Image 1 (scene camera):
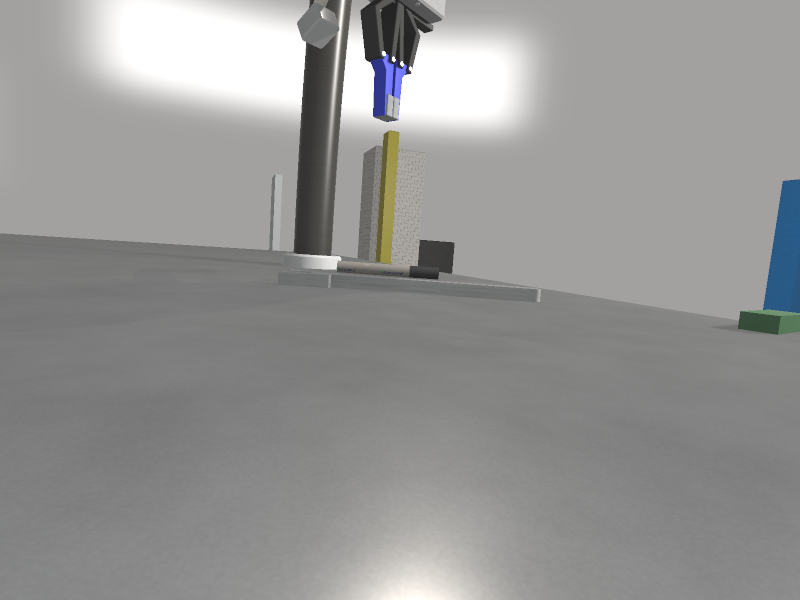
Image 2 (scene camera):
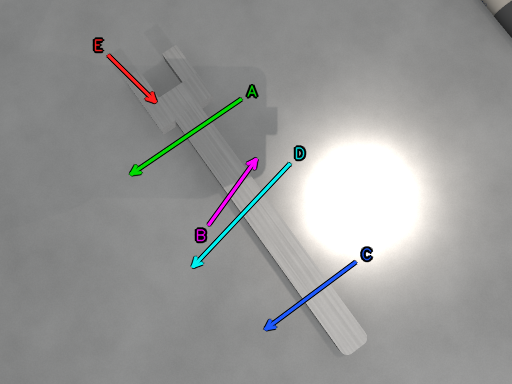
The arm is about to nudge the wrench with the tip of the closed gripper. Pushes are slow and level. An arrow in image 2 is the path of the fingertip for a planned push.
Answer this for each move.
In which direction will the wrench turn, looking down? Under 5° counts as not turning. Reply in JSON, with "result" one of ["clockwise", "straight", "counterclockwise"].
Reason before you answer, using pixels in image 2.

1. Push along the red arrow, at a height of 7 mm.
Center of mass: (239, 186)
Path: (108, 55) to (155, 101)
The line of the push goes through the center of mass.
That leaves almost no lever to turn it.
Answer: {"result": "straight"}
